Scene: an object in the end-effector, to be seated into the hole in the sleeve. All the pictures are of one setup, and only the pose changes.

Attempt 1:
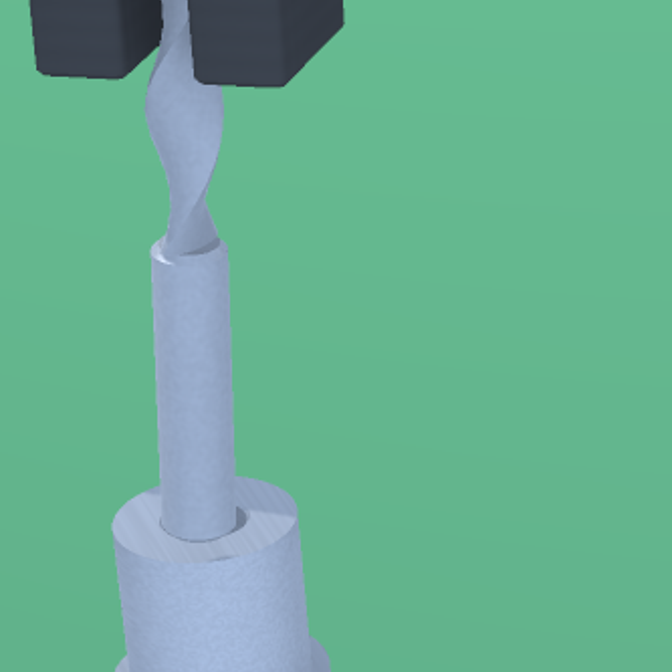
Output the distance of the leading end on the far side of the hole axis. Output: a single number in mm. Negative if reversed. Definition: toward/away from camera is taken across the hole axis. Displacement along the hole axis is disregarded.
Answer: -11.3
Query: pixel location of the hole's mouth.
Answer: [204, 518]

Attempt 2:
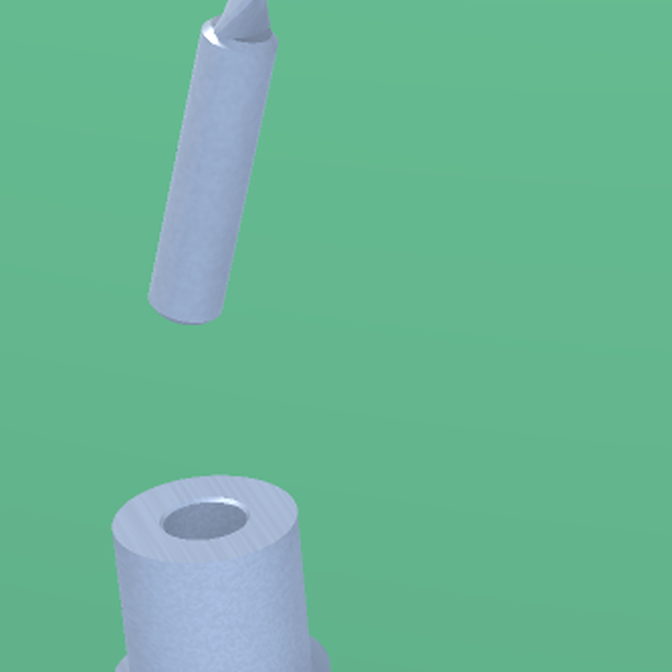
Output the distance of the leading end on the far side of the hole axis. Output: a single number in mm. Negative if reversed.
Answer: -1.6
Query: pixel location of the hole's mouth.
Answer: [204, 518]

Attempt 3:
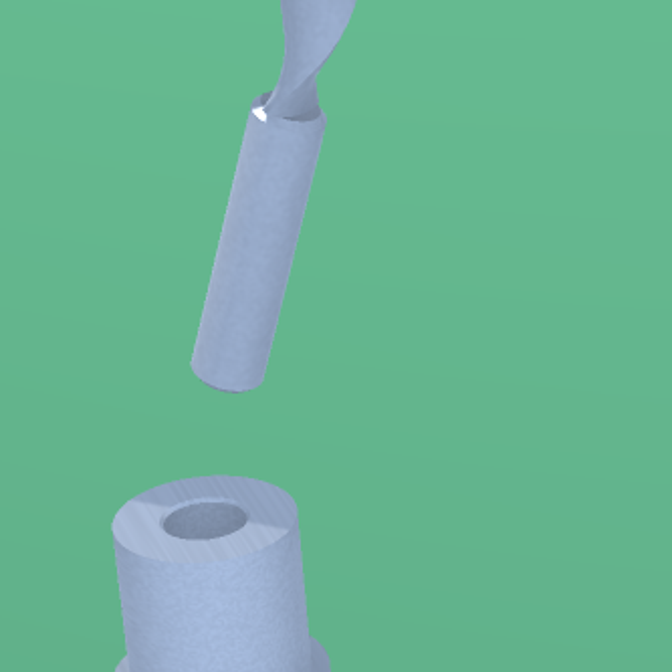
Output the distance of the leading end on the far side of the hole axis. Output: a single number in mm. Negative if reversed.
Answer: -1.6
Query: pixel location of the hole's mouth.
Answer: [204, 518]

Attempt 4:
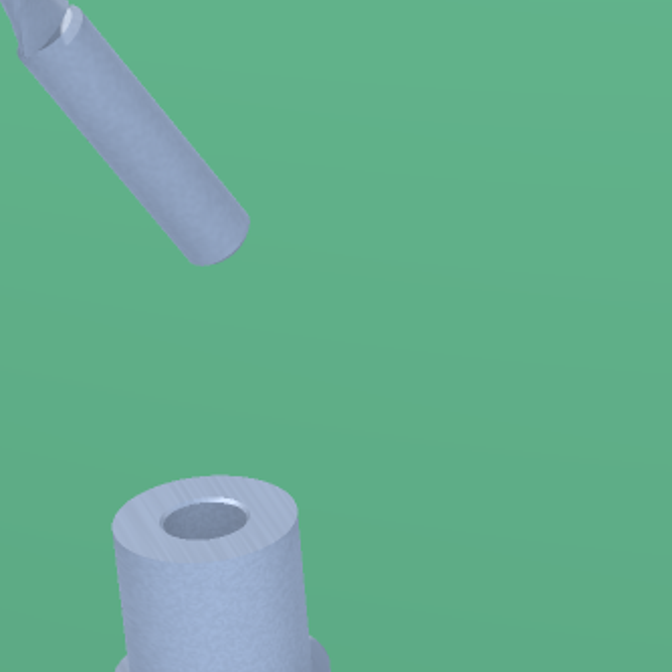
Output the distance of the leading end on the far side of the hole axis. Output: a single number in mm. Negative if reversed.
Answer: +1.6
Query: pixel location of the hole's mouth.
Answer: [204, 518]
